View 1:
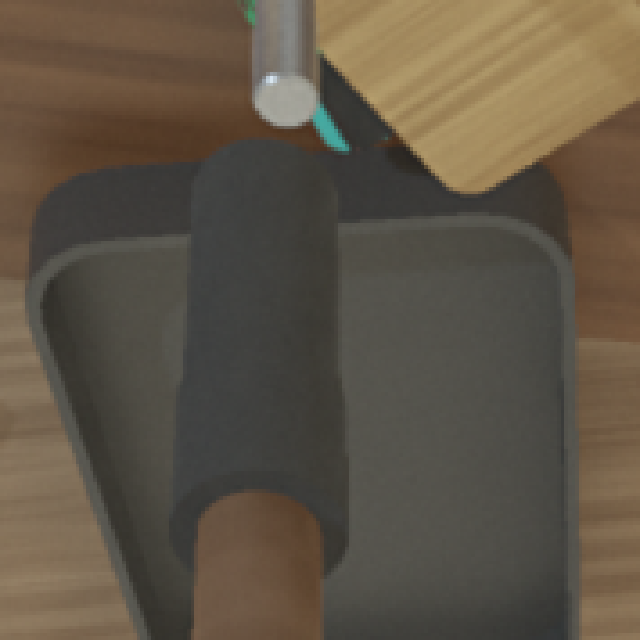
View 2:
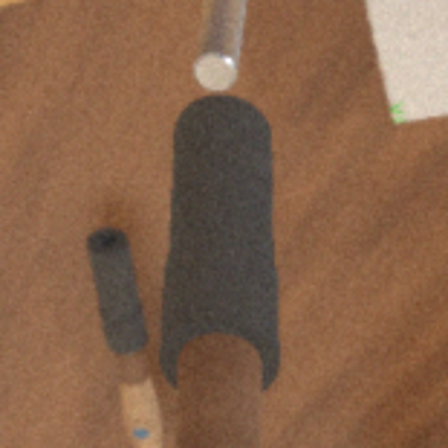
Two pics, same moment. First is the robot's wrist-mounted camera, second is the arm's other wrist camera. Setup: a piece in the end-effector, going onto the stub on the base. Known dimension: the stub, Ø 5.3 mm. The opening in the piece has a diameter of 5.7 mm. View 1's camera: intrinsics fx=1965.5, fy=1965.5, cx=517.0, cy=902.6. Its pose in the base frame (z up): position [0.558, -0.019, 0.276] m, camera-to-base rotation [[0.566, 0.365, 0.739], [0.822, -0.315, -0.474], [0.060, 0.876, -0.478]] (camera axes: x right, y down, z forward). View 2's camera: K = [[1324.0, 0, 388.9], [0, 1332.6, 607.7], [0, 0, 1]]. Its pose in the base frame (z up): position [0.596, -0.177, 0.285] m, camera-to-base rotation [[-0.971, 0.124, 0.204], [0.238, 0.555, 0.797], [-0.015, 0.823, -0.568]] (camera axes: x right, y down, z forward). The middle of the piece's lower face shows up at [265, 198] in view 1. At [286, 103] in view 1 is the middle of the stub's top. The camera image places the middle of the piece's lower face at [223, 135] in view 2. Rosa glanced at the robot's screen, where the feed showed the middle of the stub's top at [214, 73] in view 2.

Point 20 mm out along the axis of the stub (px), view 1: [287, 280]
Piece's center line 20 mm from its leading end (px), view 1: [262, 376]
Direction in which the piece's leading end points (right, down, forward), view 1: [-0.06, -0.84, 0.55]
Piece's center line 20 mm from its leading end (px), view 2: [221, 255]
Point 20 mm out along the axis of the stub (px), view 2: [199, 179]
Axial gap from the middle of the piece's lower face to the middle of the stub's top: 13.0 mm
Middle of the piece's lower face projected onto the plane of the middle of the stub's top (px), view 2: [232, 68]
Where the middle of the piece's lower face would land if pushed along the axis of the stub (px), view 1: [265, 85]

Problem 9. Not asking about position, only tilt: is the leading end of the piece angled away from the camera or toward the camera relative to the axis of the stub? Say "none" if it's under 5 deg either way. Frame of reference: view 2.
none

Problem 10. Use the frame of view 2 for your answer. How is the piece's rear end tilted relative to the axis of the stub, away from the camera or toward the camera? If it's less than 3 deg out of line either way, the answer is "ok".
ok

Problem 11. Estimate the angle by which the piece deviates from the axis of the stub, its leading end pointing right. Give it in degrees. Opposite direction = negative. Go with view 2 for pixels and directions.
-4

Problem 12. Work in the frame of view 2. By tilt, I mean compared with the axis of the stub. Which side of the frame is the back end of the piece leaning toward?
Right

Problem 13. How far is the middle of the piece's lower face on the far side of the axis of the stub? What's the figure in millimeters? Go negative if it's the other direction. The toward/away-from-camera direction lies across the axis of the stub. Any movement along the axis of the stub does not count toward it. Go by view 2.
-1.3

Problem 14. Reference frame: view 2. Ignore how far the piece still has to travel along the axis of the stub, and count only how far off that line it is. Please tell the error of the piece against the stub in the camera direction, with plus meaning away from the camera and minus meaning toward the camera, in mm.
-1.3 mm

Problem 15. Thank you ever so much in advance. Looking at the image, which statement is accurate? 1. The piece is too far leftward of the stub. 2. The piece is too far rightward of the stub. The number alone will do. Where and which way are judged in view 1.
1

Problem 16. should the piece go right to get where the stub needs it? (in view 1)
yes
